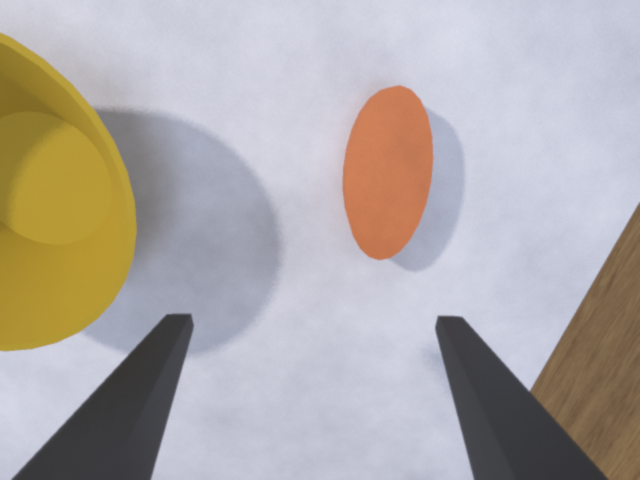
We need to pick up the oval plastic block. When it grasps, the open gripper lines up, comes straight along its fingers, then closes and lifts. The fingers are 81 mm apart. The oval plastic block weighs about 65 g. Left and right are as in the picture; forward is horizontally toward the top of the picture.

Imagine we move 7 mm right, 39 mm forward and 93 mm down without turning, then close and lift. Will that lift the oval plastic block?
No.

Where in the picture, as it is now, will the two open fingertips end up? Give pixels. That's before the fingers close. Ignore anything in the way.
(251, 164) and (406, 165)
